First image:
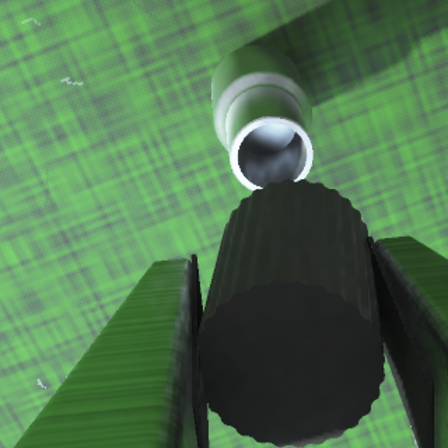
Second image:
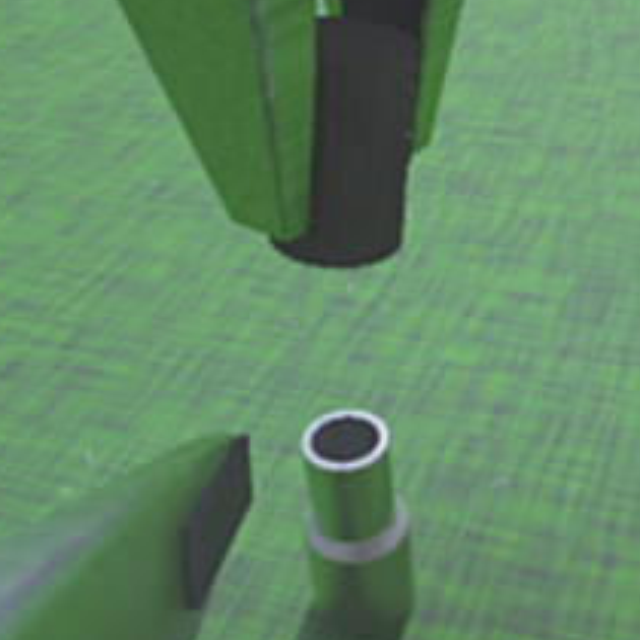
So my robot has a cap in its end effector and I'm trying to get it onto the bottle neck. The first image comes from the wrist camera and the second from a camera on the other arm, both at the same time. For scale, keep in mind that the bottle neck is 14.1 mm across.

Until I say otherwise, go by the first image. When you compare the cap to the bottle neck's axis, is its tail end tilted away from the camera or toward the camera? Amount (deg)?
4.3 deg toward
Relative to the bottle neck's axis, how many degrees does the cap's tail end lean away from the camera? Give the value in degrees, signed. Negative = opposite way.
-4.3
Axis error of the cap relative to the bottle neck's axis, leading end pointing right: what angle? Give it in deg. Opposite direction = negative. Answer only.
7.1
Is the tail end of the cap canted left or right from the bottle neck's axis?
left
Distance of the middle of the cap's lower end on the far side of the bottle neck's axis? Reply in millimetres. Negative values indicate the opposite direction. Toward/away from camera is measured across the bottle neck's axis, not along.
-3.1
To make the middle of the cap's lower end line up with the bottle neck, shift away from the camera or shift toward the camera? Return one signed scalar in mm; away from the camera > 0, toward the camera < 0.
3.1
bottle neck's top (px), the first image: [272, 156]
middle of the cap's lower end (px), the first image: [295, 248]
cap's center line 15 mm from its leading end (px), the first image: [292, 306]
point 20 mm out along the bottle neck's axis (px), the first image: [284, 207]
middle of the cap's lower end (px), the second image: [336, 236]
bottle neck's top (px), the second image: [345, 438]
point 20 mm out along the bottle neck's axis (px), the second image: [332, 339]
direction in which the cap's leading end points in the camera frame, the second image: [-0.09, 0.82, 0.56]
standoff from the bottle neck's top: 38.9 mm
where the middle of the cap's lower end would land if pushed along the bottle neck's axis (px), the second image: [361, 445]
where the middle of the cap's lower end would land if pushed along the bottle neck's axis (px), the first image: [269, 139]
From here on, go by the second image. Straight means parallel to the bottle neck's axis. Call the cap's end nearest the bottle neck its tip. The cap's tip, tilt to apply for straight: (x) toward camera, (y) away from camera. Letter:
y
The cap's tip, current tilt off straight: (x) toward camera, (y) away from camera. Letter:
x
